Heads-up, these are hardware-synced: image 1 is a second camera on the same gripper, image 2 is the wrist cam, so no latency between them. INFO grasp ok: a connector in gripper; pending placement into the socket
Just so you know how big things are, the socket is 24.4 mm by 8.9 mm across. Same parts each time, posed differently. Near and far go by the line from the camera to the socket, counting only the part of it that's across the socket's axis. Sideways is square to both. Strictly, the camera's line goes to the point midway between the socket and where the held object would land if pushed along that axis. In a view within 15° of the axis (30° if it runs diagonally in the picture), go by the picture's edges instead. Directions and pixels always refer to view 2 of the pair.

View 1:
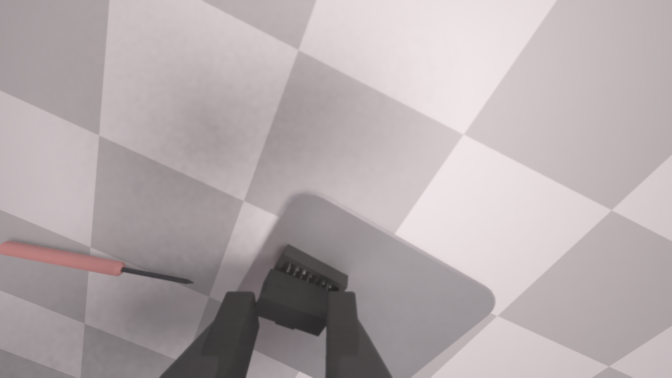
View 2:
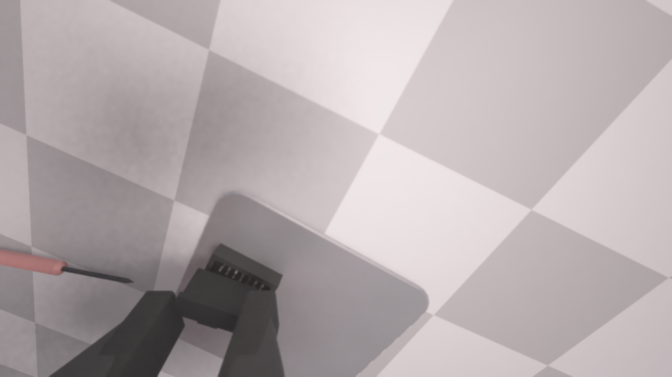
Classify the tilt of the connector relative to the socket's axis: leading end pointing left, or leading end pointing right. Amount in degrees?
Left, 6°
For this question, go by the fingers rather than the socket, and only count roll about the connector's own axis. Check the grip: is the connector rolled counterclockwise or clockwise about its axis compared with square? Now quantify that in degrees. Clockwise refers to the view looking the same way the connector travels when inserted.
Clockwise, 27°
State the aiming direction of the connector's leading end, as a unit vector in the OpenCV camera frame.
[-0.01, -0.43, 0.90]

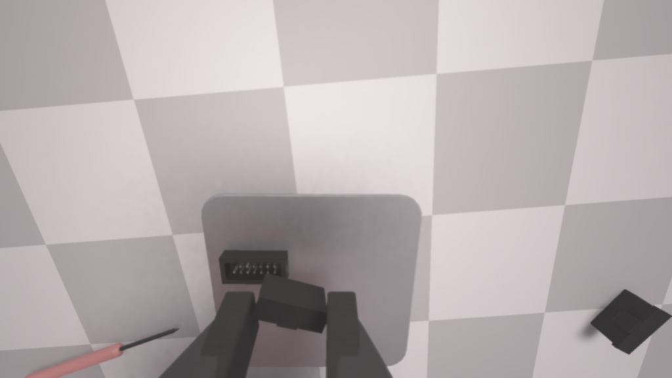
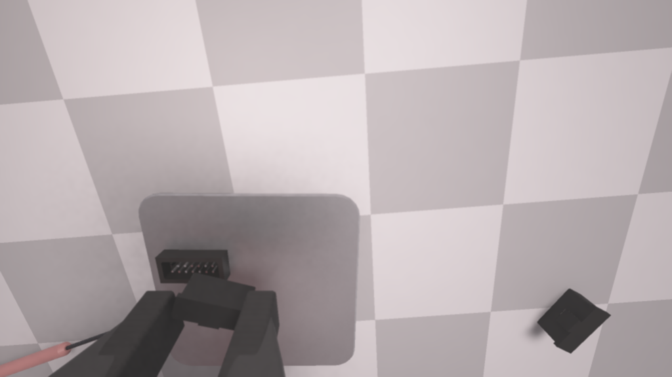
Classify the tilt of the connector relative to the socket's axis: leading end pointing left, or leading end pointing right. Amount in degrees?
Left, 5°
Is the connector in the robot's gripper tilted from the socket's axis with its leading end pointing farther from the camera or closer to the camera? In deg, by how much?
Farther, 4°
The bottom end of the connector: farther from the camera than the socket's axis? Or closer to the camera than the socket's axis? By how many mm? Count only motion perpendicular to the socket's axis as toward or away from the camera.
Closer, 11.8 mm
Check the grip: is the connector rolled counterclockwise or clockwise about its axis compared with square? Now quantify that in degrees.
Clockwise, 21°
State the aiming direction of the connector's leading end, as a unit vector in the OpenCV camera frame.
[-0.12, -0.30, 0.95]

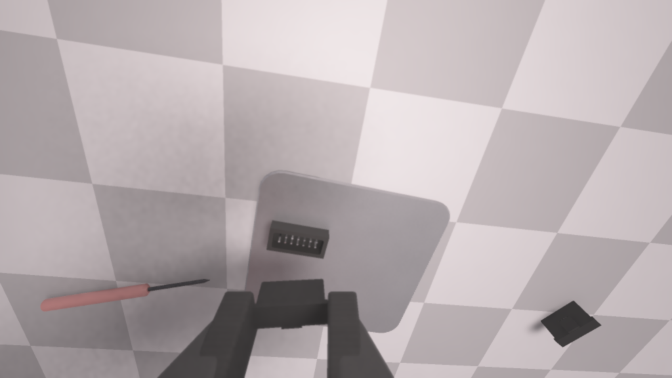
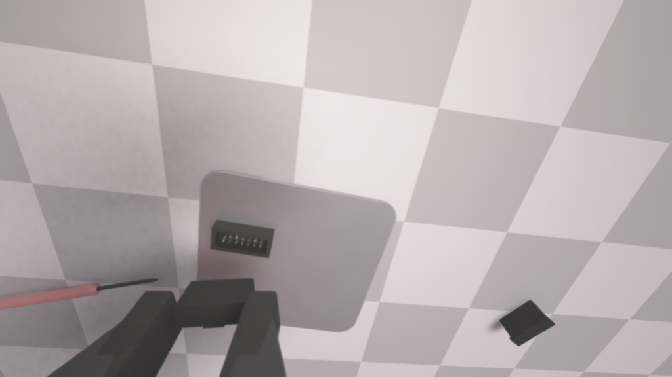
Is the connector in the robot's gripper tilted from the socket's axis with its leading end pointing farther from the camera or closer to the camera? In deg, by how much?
Farther, 8°
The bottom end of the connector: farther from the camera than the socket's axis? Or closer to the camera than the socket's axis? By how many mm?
0.0 mm
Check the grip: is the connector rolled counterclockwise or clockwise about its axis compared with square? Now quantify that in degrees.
0°
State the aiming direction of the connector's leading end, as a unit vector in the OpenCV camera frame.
[-0.08, -0.30, 0.95]

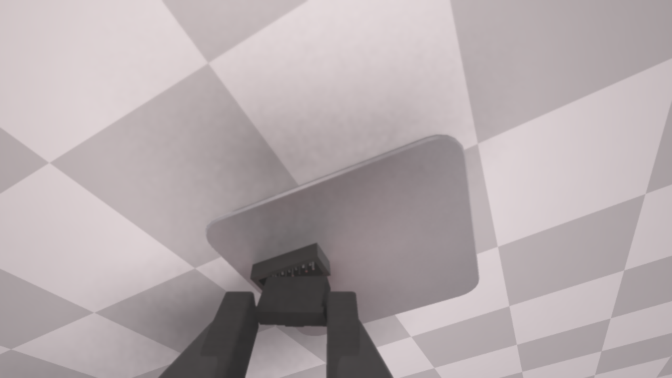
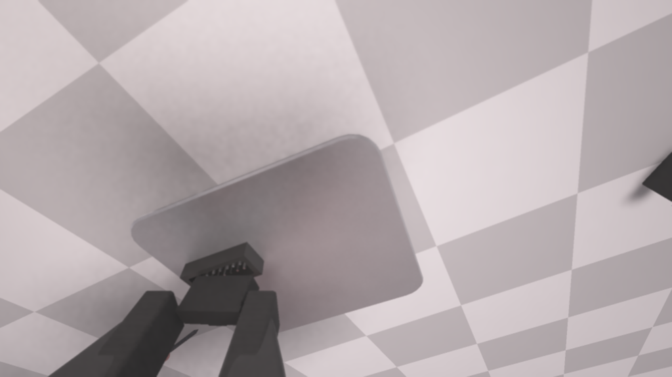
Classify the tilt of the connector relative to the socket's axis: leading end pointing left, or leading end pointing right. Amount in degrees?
Right, 11°
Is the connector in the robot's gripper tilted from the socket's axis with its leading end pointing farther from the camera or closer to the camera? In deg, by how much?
Closer, 5°
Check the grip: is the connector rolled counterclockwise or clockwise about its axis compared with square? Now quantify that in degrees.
Counterclockwise, 11°
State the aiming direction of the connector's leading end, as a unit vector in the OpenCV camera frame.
[0.12, -0.59, 0.79]

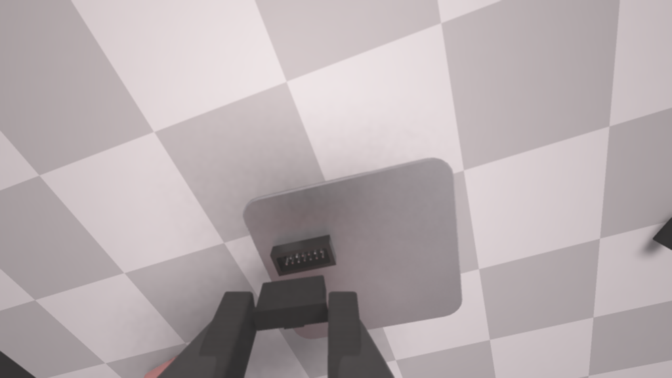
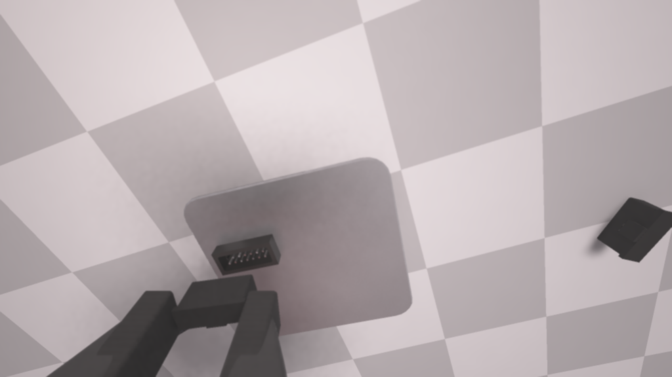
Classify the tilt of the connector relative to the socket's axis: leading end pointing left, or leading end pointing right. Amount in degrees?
Left, 1°
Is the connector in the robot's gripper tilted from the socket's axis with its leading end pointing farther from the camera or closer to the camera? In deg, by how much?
Farther, 3°
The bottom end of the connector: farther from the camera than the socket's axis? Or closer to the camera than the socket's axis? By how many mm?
Closer, 4.0 mm
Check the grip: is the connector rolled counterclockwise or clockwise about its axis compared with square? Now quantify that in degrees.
Counterclockwise, 8°
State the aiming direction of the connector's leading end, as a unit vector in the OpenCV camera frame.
[-0.04, -0.39, 0.92]
